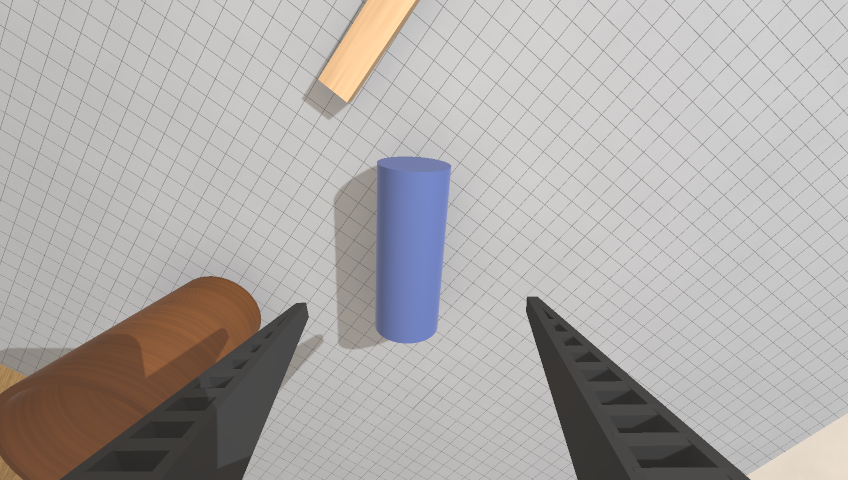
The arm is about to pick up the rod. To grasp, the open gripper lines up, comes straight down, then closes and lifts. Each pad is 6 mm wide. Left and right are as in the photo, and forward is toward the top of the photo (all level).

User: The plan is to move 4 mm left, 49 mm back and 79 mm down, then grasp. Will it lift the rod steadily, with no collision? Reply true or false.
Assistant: true

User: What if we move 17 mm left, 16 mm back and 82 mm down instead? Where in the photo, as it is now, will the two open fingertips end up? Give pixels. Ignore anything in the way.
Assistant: [325, 253] and [460, 249]

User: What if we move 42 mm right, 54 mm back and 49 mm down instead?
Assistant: [428, 348] and [577, 345]

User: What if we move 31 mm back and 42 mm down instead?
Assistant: [341, 318] and [500, 314]

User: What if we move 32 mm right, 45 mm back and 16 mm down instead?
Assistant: [403, 380] and [583, 377]

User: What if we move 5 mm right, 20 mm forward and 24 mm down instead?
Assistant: [334, 231] and [531, 224]

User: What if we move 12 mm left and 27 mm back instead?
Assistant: [285, 370] and [487, 366]

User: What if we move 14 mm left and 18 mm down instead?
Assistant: [286, 284] and [480, 278]
